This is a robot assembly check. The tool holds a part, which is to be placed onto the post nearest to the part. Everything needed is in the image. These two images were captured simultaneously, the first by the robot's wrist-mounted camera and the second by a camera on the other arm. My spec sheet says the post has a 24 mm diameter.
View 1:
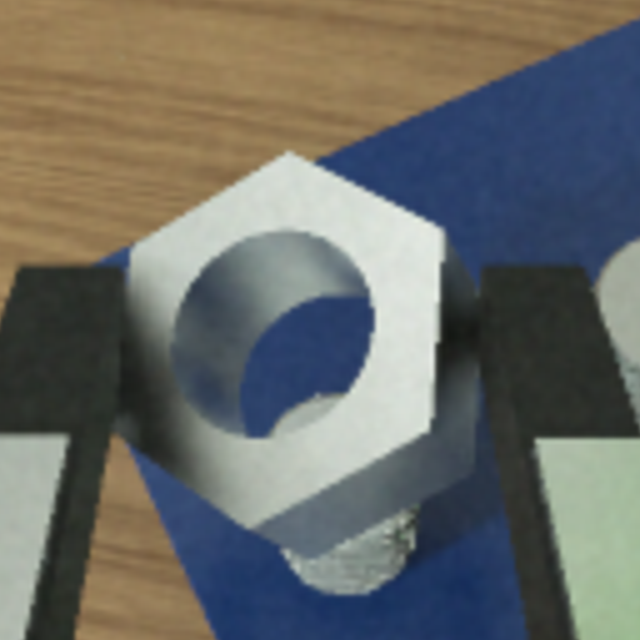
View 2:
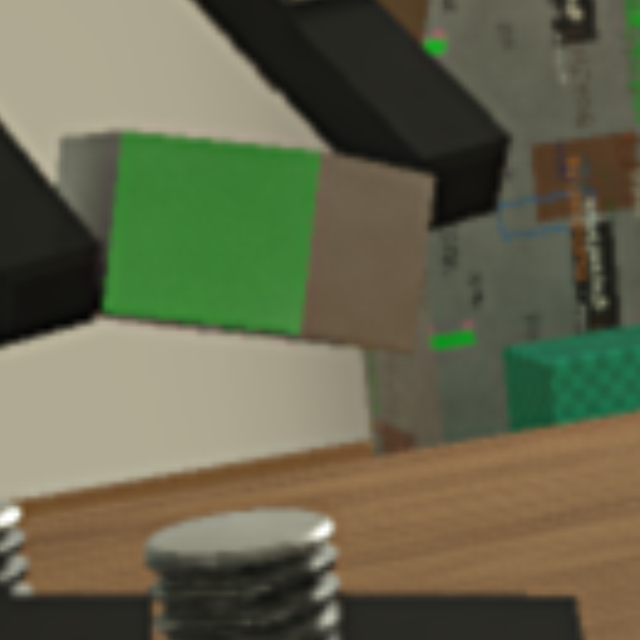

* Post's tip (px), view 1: (337,469)
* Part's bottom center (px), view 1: (329,385)
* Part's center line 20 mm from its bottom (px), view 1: (270,332)
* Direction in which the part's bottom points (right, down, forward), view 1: [0.33, 0.34, 0.88]
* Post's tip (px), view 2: (237,530)
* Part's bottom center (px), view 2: (226,331)
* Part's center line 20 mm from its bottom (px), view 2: (245,160)
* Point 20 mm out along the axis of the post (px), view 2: (217,367)
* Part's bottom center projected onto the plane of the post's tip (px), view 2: (251,535)
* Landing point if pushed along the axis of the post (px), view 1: (338,443)
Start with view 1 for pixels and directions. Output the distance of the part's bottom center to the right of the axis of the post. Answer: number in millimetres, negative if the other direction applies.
0.6
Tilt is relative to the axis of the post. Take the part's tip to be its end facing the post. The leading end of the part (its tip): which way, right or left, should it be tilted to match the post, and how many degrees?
Left, 16.1°
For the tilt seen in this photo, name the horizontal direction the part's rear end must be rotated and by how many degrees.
Right, 16.1°
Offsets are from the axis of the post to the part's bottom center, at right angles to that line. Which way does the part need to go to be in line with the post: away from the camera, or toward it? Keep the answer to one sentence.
It needs to go toward the camera.
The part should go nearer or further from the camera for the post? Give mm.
Nearer, 3.7 mm.
